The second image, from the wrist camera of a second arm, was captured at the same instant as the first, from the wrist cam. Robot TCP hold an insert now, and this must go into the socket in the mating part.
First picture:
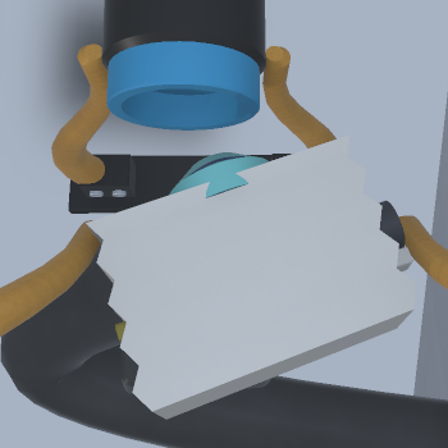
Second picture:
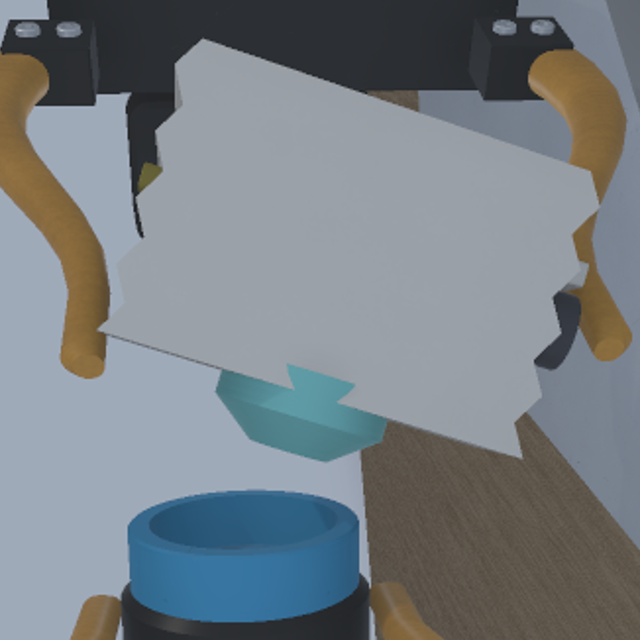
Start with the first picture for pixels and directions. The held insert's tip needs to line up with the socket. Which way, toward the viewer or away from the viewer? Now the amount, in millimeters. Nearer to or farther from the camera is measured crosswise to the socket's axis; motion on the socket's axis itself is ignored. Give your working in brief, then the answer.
The first picture: leading end at x=213, y=164, socket at x=184, y=109
The second picture: leading end at x=288, y=450, socket at x=243, y=519
Let g be the gap along the axis, d the offset away from the first picture's camera, and s the offset to the right in the first picture
s ≈ 6.7 mm
In the first picture it looks 12.5 mm out along the axis: 0.95 g + 0.31 d - 0.01 s = 12.5
In the second picture it looks 9.4 mm out along the axis: 0.96 g - 0.29 d - 0.01 s = 9.4
Solving: g = 11.5 mm, d = 5.4 mm
=> toward, 5.4 mm
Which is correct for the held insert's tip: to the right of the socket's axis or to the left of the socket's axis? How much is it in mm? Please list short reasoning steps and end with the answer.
Leading end at x=213, y=164, socket at x=184, y=109
Gap along the axis ≈ 11.4 mm
Pushed straight in, it lands at x=214, y=116
Its miss has a component of 29.6 px to the right
Scale that way ≈ 4.42 px/mm
Offset = 29.6 / 4.42 = 6.7 mm
=> right, 6.7 mm
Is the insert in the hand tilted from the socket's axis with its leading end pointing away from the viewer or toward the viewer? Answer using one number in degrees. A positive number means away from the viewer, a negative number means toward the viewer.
11
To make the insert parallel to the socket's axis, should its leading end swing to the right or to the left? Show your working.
Leading end at x=213, y=164
30 mm back along its center line: x=258, y=287
If it were straight, that would be at x=213, y=299
The difference has a component of 43.6 px to the right
At about 4.67 px/mm, that's 43.6 / 4.67 = 9.3 mm
Its rear end leans asin(9.3 / 30) = 18° that way, so its leading end points to the left
=> right
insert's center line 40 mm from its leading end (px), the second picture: x=370, y=175
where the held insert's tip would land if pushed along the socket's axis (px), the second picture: x=289, y=529
